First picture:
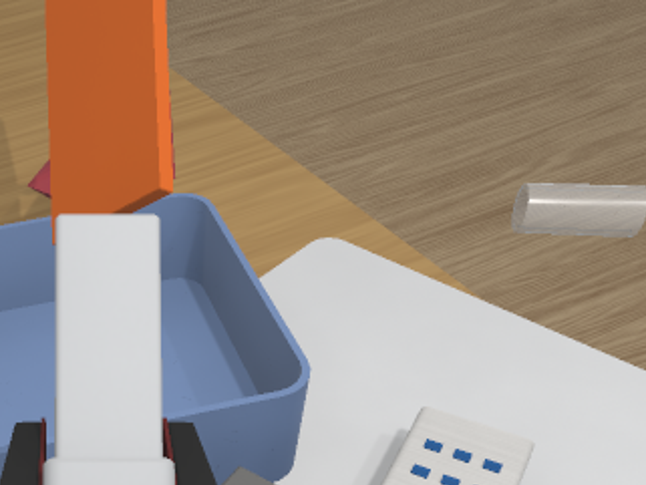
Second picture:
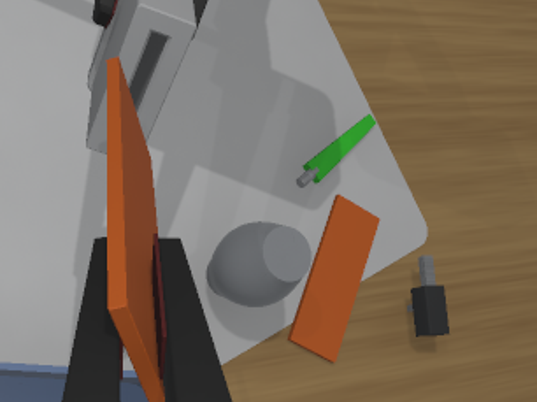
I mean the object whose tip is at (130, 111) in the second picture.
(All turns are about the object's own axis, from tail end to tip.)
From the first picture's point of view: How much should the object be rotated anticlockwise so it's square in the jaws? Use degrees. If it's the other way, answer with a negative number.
18
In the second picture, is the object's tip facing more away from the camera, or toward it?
away
